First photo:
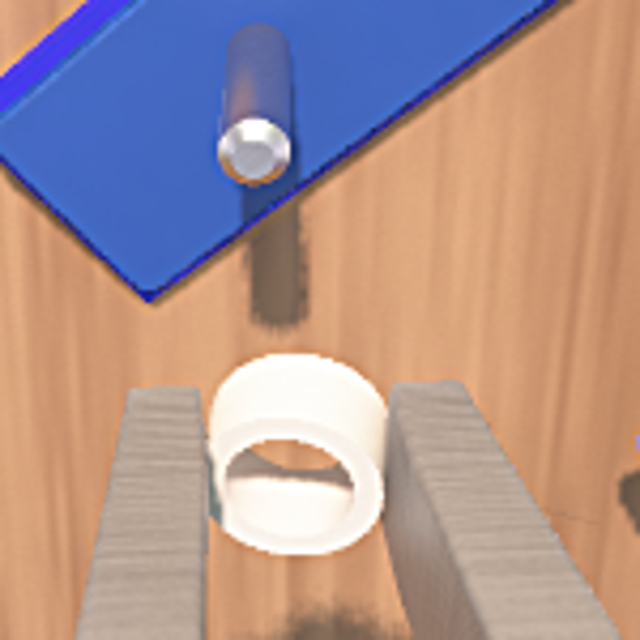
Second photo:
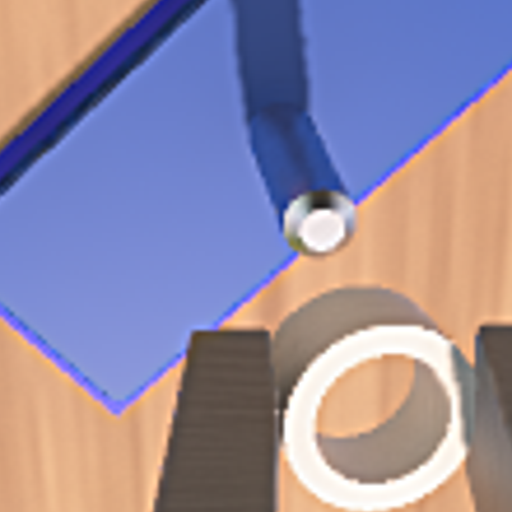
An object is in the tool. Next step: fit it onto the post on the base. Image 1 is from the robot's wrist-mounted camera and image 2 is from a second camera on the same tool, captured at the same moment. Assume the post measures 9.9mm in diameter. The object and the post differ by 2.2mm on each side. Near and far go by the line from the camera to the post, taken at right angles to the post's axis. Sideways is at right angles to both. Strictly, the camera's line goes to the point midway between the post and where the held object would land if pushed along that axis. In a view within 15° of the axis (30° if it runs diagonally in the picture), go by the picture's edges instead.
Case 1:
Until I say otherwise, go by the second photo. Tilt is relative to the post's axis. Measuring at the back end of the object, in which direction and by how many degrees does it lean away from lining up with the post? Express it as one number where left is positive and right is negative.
-7.7°
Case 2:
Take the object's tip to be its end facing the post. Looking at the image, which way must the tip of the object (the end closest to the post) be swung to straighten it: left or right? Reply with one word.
right
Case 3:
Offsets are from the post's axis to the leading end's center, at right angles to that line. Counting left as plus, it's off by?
4 mm
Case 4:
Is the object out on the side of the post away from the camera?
No
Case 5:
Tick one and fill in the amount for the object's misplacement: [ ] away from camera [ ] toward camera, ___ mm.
Toward camera, 9 mm
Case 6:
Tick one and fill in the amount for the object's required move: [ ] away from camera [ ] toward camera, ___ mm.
Away from camera, 9 mm
